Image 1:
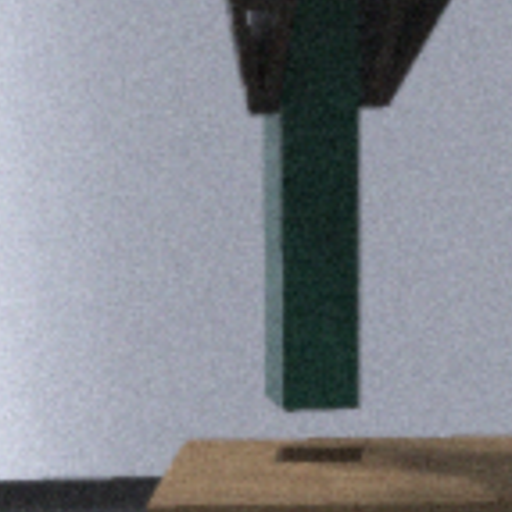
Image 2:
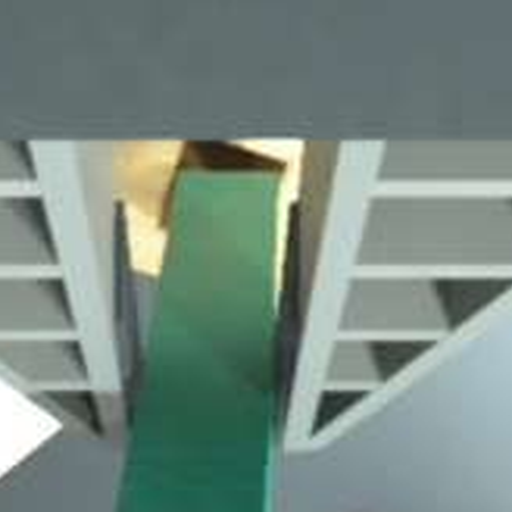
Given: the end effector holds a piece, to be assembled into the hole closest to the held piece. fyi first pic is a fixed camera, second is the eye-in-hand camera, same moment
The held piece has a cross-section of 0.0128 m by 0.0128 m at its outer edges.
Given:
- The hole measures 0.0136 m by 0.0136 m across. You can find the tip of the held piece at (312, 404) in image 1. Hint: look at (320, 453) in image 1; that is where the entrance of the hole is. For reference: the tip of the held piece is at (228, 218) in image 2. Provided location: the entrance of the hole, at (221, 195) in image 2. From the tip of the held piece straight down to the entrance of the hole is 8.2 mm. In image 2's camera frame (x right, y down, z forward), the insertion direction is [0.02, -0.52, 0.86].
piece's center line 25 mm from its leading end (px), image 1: (311, 252)
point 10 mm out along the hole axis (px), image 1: (318, 393)
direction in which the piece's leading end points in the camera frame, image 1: [-0.01, 0.97, 0.23]
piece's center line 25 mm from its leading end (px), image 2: (220, 299)
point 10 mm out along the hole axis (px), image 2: (220, 222)
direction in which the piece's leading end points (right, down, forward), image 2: [0.05, -0.54, 0.84]
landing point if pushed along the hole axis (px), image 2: (229, 196)
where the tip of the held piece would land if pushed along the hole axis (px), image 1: (314, 453)
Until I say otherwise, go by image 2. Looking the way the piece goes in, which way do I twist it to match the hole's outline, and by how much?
Clockwise, 18°
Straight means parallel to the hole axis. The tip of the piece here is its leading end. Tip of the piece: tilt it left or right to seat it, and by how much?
Left by 2°
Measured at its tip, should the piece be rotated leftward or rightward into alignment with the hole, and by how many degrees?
Leftward, 2°
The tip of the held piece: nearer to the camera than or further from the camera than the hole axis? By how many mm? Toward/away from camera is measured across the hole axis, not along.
0.1 mm further
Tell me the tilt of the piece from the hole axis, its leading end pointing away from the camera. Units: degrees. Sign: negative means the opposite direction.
-1
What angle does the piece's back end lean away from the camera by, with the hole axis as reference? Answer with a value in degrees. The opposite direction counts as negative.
1
